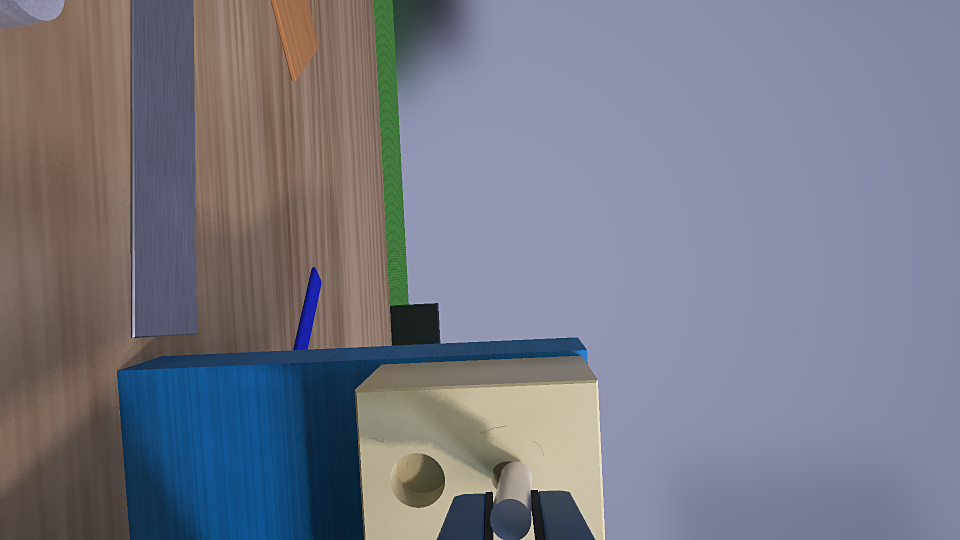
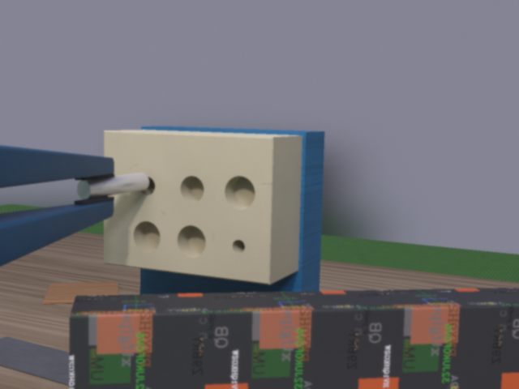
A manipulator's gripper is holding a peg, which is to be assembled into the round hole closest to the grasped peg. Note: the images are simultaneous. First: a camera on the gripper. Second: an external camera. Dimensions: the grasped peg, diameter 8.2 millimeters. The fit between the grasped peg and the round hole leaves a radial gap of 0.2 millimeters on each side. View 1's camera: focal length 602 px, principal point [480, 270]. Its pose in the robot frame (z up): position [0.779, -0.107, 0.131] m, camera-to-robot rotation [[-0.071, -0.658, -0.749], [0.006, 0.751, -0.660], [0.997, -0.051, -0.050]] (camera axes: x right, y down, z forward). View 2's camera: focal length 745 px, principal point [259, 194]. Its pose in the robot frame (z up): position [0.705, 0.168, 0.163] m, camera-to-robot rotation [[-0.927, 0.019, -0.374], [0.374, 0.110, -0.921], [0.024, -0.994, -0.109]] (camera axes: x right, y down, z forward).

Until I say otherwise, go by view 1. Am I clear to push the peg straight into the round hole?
No. Tilt the peg's back end 2 deg to the right and 9 deg away from the viewer, pivoting on its tip. Shift the peg 2.3 mm to the left and 0.9 mm away from the viewer. Then guide it straight in.

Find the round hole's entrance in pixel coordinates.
[507, 477]

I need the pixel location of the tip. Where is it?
[516, 478]

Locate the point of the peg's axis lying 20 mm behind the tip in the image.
[513, 498]

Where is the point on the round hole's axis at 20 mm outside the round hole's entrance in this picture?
[507, 511]

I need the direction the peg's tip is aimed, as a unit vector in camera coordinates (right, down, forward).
[0.09, 0.11, 0.99]

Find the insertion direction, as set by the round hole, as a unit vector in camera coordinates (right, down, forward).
[0.05, -0.04, 1.00]

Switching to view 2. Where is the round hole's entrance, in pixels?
[147, 186]

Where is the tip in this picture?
[142, 181]

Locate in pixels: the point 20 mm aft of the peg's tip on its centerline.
[111, 185]

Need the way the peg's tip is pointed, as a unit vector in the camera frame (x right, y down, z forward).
[0.55, -0.11, 0.83]

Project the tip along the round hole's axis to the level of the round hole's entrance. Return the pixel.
[145, 180]

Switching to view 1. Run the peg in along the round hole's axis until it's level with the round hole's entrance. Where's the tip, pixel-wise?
[516, 473]

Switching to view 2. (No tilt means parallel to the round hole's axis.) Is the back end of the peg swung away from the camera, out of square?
Yes

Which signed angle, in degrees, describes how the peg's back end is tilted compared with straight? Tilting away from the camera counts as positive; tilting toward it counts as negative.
+9°
